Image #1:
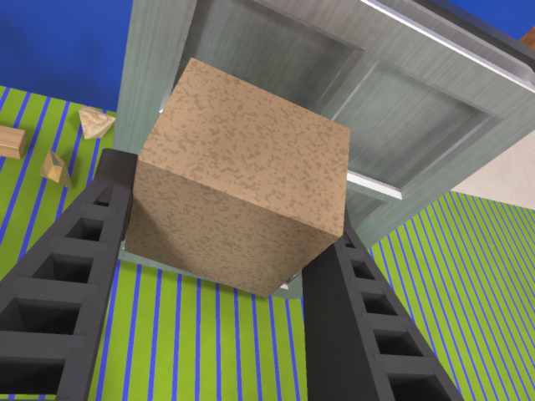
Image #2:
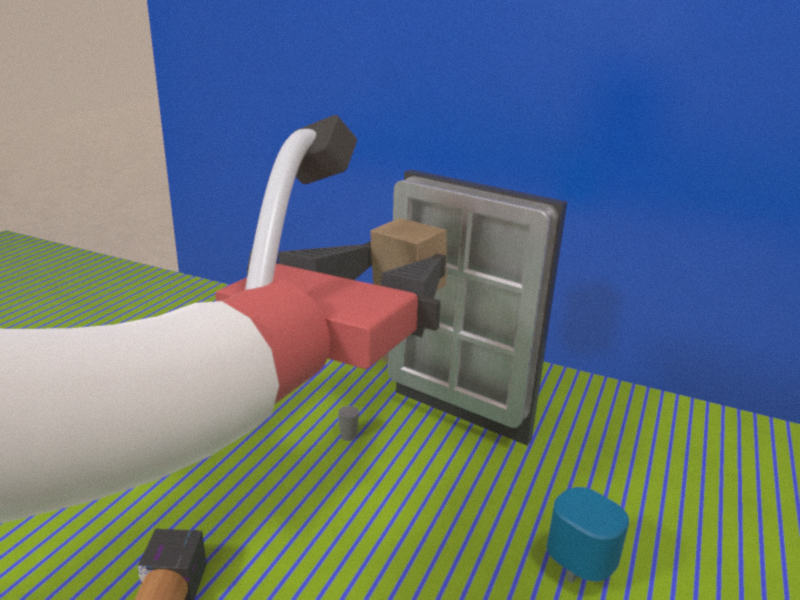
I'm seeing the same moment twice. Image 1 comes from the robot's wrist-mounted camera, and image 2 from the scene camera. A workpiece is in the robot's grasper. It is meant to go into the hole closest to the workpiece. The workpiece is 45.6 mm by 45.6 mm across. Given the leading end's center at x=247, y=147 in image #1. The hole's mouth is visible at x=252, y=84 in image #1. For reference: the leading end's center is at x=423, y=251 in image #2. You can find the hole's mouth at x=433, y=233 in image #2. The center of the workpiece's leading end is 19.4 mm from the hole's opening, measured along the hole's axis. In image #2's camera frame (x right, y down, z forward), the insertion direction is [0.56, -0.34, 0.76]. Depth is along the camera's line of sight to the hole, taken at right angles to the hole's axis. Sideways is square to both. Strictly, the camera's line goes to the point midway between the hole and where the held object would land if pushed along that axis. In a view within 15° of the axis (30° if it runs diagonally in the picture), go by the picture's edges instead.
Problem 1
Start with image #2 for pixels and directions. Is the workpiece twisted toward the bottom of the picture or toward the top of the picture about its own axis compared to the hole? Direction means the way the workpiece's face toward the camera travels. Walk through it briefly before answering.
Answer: Across its leading end, its midline runs from x=423, y=224 to x=423, y=277
Matched to the hole, that would run from x=423, y=224 to x=422, y=276
So it's rolled about 2° toward the top of the picture
=> up
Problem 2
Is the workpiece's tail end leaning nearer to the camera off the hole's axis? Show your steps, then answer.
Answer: Leading end at x=423, y=251
30 mm back along its center line: x=398, y=263
If it were straight, that would be at x=402, y=262
The difference has a component of 3.6 px further from the camera
At about 1.03 px/mm, that's 3.6 / 1.03 = 3.5 mm
Its tail end leans asin(3.5 / 30) = 7° that way, so its leading end points nearer to the camera
=> no
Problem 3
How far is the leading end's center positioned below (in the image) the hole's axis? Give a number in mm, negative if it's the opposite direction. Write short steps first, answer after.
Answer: Leading end at x=423, y=251, hole at x=433, y=233
Gap along the axis ≈ 19.4 mm
Pushed straight in, it lands at x=436, y=244
Its miss has a component of 11.1 px toward the bottom of the picture
Scale that way ≈ 1.25 px/mm
Offset = 11.1 / 1.25 = 8.9 mm
=> 8.9
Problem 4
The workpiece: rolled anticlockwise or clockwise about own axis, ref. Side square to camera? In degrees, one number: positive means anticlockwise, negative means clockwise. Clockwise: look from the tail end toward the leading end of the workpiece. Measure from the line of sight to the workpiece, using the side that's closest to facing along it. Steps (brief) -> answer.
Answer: Across its leading end, its midline runs from x=423, y=224 to x=423, y=277
Square to the camera, that would run from x=410, y=225 to x=435, y=276
So it's rolled about 34° clockwise
=> -34
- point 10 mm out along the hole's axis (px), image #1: x=249, y=104
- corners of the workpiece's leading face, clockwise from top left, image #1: x=193, y=58, x=348, y=128, x=283, y=207, x=166, y=162
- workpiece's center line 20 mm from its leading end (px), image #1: x=231, y=197
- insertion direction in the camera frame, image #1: [0.06, -0.80, 0.60]
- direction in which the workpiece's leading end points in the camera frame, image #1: [0.18, -0.79, 0.59]
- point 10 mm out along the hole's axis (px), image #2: x=426, y=236
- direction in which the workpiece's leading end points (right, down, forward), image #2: [0.64, -0.36, 0.68]
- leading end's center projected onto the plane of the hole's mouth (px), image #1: x=252, y=107
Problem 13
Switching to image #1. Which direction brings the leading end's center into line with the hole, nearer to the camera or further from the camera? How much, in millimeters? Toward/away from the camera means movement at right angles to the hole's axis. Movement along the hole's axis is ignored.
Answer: nearer, 9.1 mm
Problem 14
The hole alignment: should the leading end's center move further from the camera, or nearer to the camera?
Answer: nearer
